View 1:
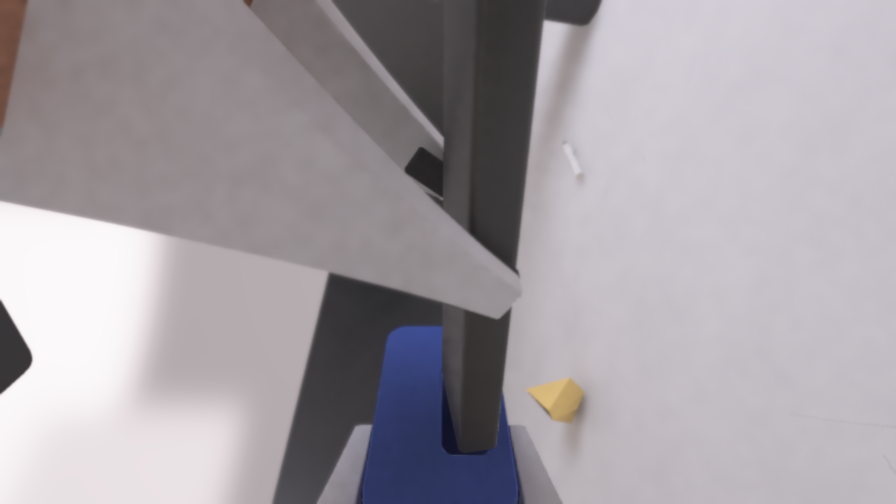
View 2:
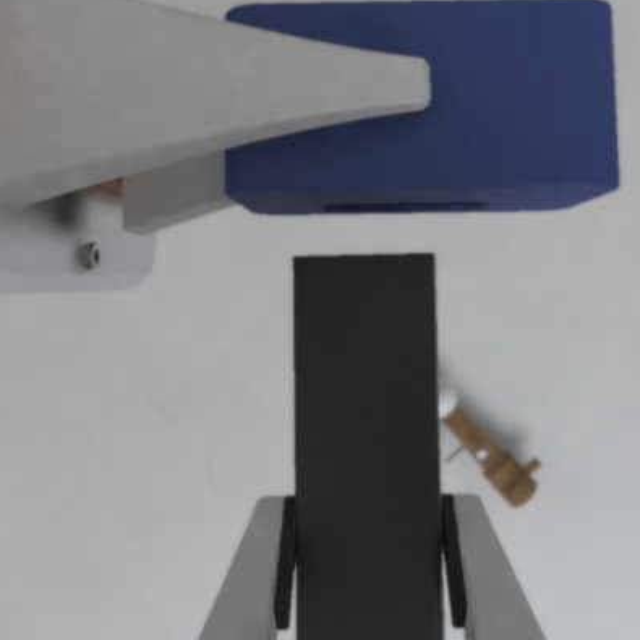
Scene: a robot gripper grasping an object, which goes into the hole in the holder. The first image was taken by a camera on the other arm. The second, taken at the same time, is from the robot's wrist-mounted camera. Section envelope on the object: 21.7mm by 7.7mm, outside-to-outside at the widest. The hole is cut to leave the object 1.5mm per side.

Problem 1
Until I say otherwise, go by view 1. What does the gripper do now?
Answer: Turn the object 9° clockwise, as seen from its back end. Shift the object 6 mm away from the camera. Then slide it straight in.
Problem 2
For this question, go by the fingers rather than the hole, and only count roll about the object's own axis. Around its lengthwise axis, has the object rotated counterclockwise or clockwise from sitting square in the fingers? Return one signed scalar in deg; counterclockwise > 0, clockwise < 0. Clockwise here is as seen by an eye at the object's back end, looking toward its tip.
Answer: 9
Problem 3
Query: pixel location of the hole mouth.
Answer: (464, 404)
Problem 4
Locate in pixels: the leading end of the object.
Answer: (467, 404)
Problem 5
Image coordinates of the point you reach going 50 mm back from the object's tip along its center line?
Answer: (478, 181)
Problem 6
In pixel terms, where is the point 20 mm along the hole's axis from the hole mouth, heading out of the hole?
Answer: (467, 339)
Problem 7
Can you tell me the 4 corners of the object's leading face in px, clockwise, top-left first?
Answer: (441, 368), (473, 364), (498, 447), (459, 453)
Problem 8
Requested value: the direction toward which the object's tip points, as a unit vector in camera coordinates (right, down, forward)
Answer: [-0.01, 0.86, 0.51]
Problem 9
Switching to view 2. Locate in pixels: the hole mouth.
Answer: (403, 207)
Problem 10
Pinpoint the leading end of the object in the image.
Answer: (364, 255)
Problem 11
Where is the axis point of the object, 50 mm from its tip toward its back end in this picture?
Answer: (370, 587)
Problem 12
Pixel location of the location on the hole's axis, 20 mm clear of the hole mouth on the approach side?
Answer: (405, 335)
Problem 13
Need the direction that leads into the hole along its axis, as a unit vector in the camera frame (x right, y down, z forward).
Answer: [-0.01, -1.00, 0.08]
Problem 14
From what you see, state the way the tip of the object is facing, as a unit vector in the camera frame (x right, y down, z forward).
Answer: [-0.02, -1.00, 0.08]
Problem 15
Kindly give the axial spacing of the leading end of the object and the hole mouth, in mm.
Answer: 7 mm
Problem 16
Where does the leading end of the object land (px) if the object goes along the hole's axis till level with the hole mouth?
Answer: (363, 208)
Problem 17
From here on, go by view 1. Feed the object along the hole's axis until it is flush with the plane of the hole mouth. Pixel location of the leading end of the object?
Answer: (465, 427)
